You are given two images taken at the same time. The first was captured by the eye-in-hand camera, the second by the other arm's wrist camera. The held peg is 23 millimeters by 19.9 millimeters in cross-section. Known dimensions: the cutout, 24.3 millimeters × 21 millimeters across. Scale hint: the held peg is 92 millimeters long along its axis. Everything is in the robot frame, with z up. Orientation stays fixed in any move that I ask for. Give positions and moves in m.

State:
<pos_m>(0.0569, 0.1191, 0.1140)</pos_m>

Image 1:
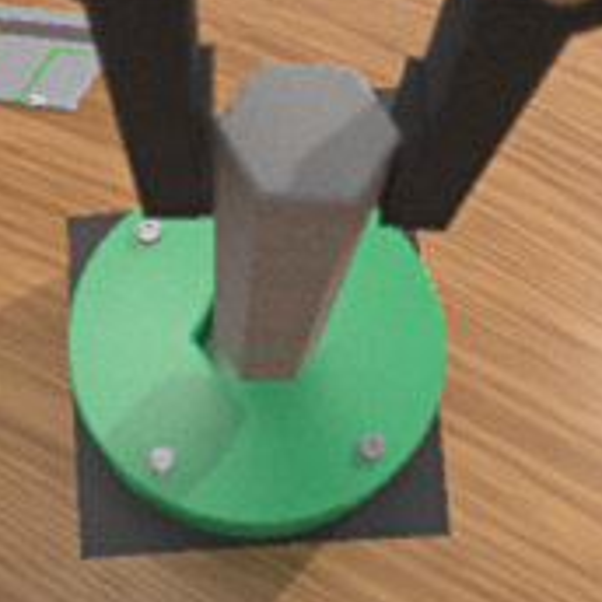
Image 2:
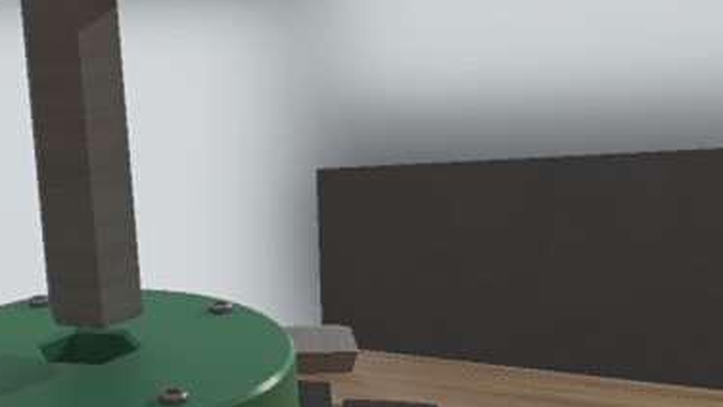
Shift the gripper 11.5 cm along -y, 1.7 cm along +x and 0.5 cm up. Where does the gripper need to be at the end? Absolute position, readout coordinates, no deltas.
(0.0739, 0.0041, 0.1190)
